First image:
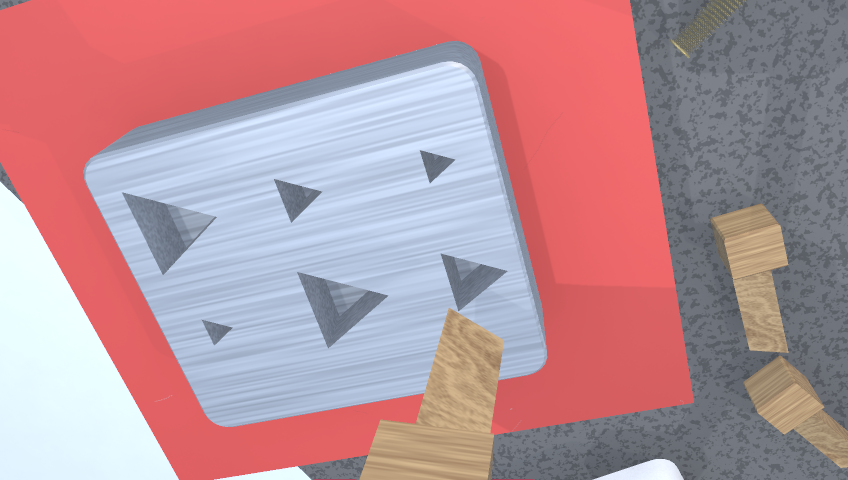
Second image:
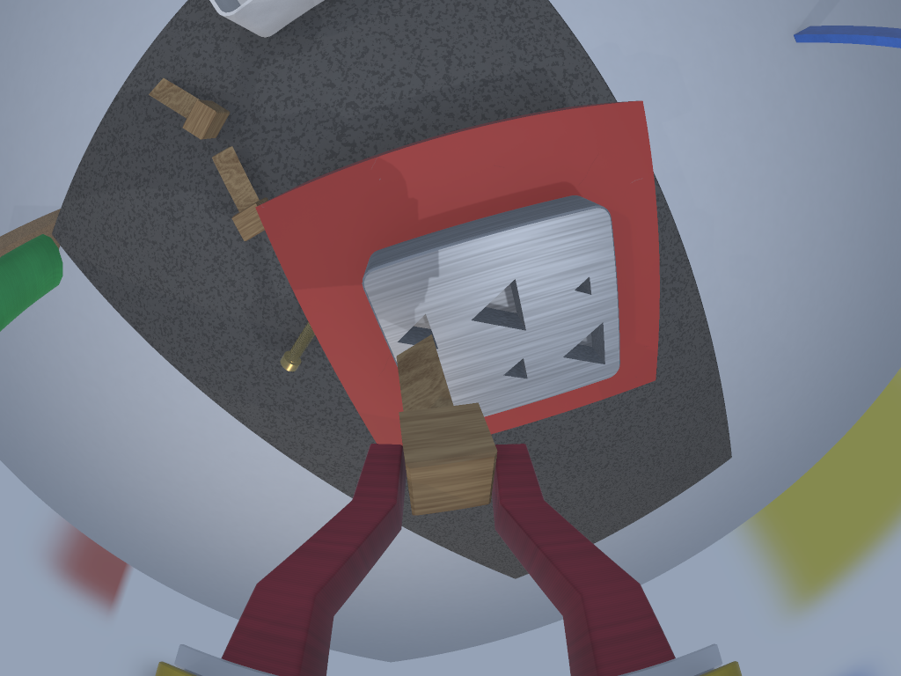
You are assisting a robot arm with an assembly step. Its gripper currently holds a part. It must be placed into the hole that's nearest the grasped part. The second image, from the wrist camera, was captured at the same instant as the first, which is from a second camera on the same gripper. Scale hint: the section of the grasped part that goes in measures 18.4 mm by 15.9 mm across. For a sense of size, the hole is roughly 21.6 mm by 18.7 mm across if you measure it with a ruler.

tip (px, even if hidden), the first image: [467, 334]
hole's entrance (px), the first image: [468, 279]
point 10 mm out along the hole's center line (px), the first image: [467, 295]
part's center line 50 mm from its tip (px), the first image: [438, 460]
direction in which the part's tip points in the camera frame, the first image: [0.18, -0.46, 0.87]
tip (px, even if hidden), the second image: [420, 352]
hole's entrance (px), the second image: [420, 335]
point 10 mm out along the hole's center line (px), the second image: [420, 345]
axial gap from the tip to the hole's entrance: 23.6 mm
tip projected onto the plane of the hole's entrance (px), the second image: [419, 326]
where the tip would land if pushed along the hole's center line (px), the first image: [469, 292]
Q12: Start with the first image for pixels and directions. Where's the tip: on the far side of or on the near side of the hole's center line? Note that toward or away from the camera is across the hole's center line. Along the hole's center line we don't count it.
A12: far side
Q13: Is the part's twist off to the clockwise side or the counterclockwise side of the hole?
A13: clockwise
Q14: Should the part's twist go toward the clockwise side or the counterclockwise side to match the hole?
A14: counterclockwise
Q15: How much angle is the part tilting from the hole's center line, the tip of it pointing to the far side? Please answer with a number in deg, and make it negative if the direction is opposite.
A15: -1
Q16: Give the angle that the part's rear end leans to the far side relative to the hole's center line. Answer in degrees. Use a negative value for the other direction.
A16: 1
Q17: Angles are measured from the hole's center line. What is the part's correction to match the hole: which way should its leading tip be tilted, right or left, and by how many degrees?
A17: Left, 5 degrees
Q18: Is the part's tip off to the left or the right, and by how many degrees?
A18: The right, 5°
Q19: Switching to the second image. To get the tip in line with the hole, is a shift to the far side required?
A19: yes
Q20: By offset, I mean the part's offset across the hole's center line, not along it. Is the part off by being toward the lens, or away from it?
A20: Toward the lens, 4.9 mm.
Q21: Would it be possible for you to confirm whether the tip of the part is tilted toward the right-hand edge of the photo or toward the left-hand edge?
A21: It is tilted toward the left-hand edge.
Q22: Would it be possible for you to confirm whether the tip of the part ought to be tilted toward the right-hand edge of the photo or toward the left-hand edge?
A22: It ought to be tilted toward the right-hand edge.
